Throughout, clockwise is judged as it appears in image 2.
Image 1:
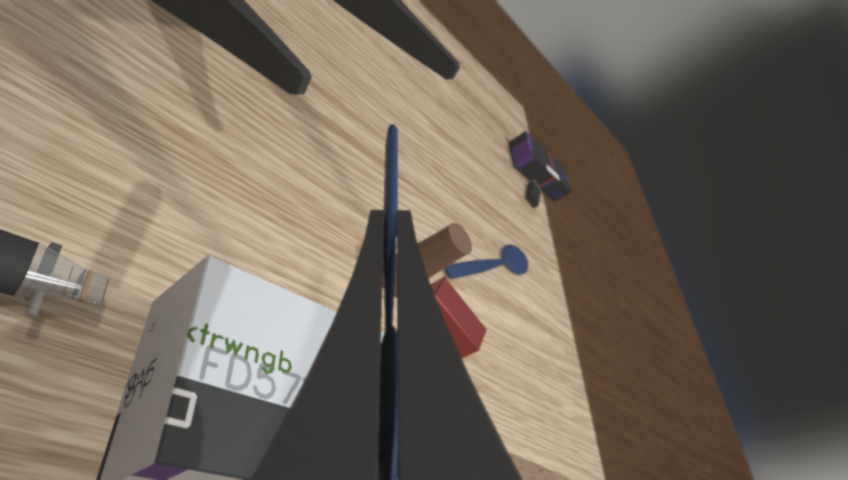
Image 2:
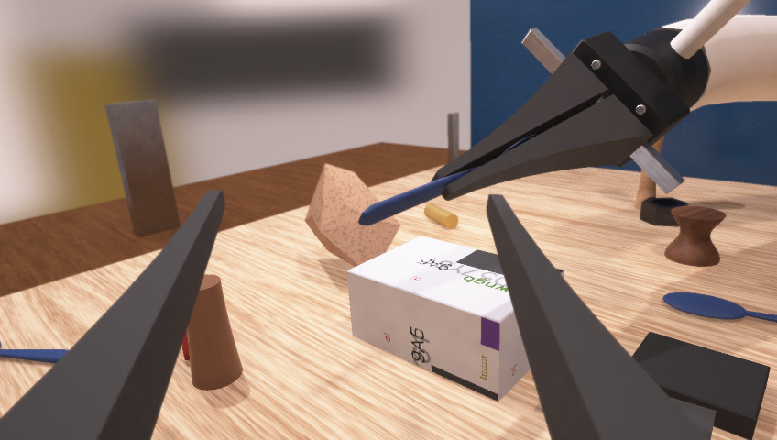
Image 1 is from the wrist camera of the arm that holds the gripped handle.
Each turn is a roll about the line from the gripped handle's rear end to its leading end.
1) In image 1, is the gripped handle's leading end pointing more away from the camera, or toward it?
Away
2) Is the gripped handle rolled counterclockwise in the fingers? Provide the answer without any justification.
Yes
